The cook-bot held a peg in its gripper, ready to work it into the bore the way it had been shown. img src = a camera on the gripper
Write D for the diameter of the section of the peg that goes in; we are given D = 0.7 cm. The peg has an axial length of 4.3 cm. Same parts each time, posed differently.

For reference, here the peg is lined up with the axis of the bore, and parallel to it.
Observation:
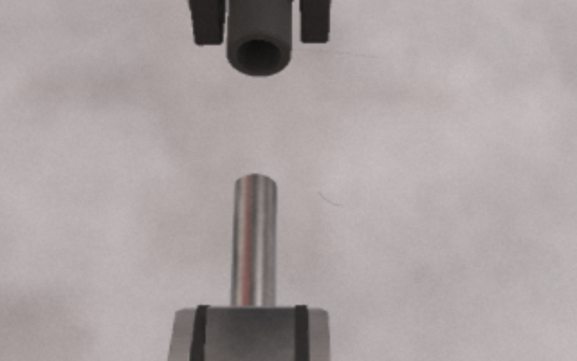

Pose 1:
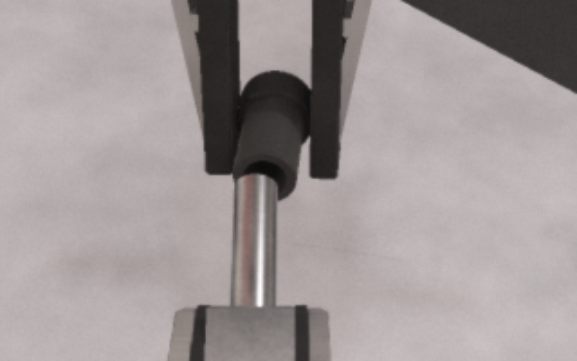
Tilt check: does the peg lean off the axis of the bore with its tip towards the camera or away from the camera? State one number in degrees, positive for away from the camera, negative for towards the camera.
-15

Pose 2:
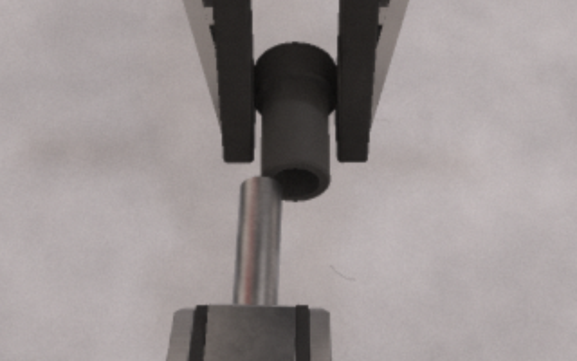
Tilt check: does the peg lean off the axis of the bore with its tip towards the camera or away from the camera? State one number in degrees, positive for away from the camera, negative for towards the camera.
2

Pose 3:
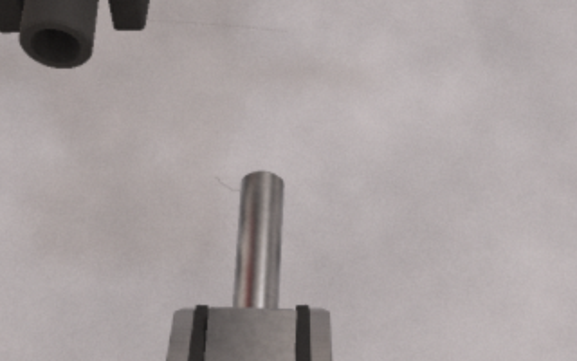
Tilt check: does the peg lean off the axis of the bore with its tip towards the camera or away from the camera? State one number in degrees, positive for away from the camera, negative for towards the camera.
0

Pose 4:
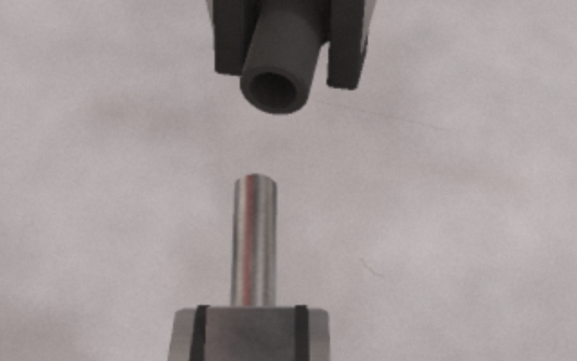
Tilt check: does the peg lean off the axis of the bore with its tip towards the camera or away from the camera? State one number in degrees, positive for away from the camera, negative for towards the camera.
-2

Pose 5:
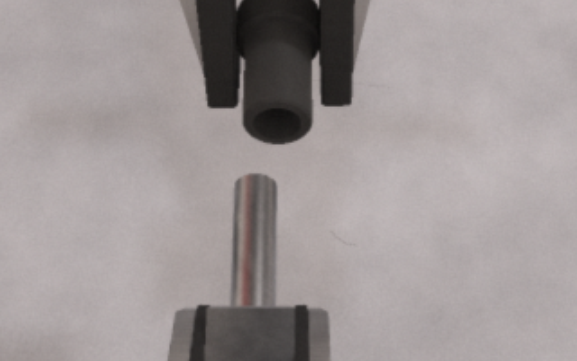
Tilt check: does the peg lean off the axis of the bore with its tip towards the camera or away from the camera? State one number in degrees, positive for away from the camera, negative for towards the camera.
0

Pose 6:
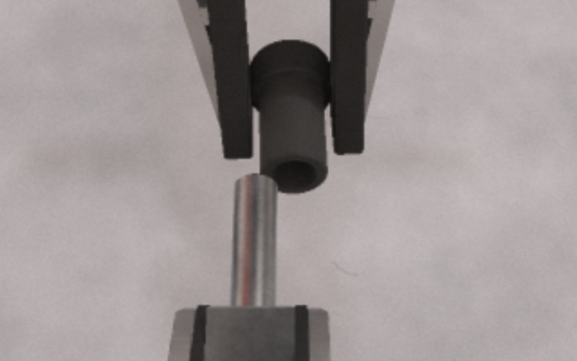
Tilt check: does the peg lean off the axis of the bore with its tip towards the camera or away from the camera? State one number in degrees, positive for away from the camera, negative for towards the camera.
0

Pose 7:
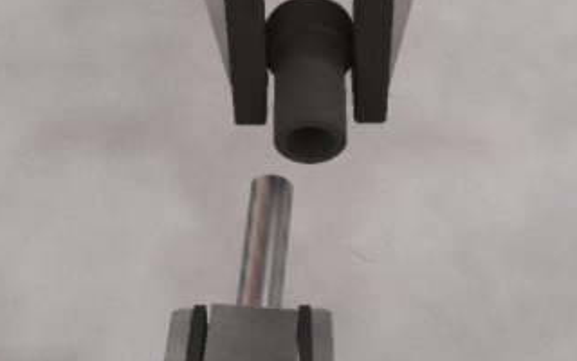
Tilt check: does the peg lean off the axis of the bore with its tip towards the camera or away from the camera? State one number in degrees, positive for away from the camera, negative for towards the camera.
0
